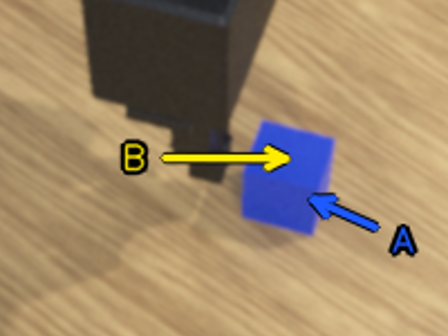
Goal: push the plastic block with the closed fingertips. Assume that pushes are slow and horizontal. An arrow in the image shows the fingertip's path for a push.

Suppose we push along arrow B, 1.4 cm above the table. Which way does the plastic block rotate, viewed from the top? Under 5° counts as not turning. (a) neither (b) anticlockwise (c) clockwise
c
